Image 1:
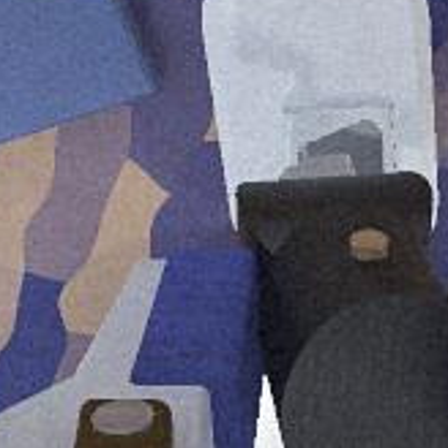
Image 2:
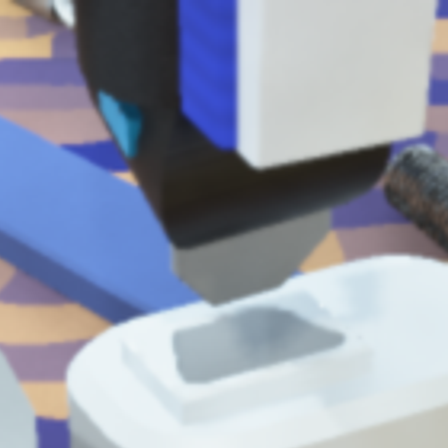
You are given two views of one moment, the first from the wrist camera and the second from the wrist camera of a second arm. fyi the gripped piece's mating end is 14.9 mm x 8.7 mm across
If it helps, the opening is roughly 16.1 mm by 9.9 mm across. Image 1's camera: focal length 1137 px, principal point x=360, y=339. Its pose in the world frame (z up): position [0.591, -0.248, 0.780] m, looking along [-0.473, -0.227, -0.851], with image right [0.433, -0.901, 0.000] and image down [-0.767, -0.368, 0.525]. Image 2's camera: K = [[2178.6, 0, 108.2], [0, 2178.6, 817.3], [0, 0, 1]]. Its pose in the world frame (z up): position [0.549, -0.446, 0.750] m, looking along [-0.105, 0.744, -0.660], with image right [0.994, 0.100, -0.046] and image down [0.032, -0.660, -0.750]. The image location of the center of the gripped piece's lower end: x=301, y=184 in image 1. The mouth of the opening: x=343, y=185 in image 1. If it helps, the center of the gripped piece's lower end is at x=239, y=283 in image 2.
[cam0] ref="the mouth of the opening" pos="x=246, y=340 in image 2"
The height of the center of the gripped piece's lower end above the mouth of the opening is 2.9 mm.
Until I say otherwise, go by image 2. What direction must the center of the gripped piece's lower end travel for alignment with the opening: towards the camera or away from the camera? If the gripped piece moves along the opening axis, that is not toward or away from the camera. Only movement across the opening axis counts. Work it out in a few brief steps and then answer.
Image 2: leading end at x=239, y=283, opening at x=246, y=340
Image 1: leading end at x=301, y=184, opening at x=343, y=185
Let g be the gap along the axis, d the offset away from image 2's camera, and s the offset to the right in image 2
s ≈ -0.5 mm
In image 2 it looks 5.0 mm out along the axis: 0.87 g + 0.49 d = 5.0
In image 1 it looks -5.0 mm across the axis (right is positive): -0.94 d + 0.35 s = -5.0
Solving: g = 2.9 mm, d = 5.1 mm
Final answer: Towards
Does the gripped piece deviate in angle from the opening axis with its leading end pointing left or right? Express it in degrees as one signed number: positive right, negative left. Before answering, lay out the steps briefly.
Leading end at x=239, y=283
10 mm back along its center line: x=237, y=195
If it were straight, that would be at x=239, y=180
The difference has a component of 2.2 px left
At about 11.41 px/mm, that's 2.2 / 11.41 = 0.2 mm
Its back end leans asin(0.2 / 10) = 1° that way, so its leading end points right
Final answer: 1
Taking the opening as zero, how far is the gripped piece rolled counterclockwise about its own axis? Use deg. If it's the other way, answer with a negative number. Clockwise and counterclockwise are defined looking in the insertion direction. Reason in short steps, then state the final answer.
Across its leading end, its midline runs from x=204, y=294 to x=275, y=273
Matched to the opening, that would run from x=205, y=296 to x=273, y=270
So it's rolled about 6° clockwise
Final answer: -6
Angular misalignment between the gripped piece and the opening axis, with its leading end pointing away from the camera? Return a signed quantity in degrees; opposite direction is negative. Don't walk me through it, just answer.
14
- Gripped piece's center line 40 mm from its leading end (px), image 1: x=375, y=399
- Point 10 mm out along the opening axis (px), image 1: x=342, y=221
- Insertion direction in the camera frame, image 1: [0.00, -0.53, 0.85]
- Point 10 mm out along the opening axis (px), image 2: x=245, y=237
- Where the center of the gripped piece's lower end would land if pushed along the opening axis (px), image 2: x=240, y=312
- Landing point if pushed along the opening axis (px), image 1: x=302, y=174
